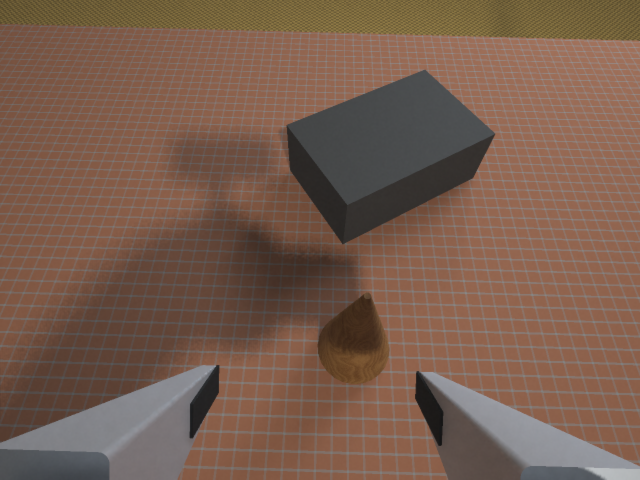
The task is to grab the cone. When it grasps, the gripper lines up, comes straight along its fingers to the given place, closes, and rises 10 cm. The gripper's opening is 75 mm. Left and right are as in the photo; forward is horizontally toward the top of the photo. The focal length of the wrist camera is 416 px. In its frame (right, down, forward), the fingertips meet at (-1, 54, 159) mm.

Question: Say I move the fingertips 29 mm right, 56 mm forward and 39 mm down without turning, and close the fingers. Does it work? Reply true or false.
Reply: true

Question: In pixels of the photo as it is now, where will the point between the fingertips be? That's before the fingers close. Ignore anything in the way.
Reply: (372, 289)
